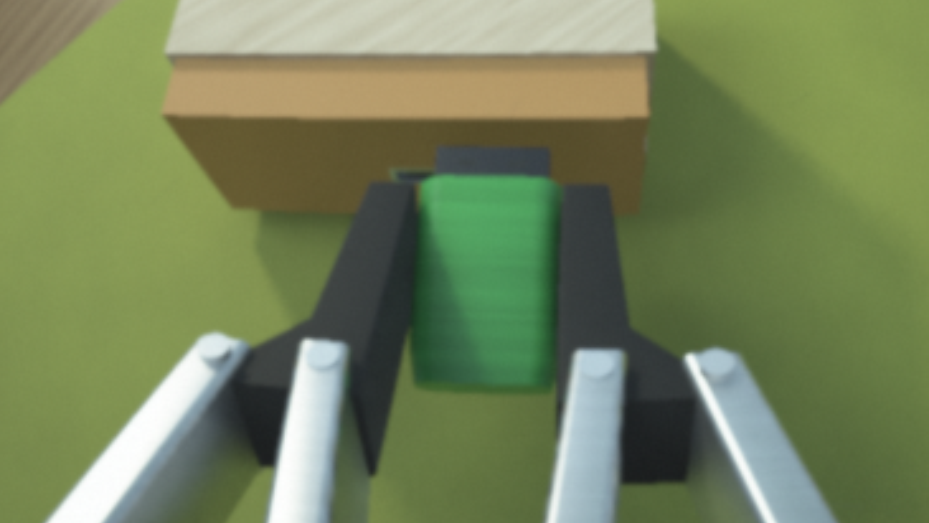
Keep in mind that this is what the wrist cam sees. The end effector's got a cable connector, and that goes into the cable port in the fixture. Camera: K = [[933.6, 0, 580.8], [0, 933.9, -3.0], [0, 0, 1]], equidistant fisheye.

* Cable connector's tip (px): (494, 151)
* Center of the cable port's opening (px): (445, 176)
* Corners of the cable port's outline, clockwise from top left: (394, 170), (493, 171), (496, 182), (398, 181)
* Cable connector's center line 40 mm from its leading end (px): (483, 375)
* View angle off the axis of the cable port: 64 degrees
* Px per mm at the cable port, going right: 5.0
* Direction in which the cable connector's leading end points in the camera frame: [0.01, -0.83, 0.56]
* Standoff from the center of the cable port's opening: 6 mm
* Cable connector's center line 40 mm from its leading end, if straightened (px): (484, 372)
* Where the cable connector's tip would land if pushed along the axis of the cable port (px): (495, 122)

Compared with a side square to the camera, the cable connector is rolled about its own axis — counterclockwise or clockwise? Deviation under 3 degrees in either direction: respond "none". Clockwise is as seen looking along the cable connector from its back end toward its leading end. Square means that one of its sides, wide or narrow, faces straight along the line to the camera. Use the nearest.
Counterclockwise

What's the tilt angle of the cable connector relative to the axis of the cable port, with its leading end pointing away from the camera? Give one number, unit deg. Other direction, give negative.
-3

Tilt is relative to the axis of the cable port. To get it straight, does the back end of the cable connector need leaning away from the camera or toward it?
Toward the camera

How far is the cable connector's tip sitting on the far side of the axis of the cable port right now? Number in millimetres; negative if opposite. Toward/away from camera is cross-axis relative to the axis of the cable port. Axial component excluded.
-24

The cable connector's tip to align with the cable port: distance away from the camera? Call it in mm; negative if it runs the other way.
+24

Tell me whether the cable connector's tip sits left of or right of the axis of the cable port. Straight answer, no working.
Right

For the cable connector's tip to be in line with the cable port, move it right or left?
Left
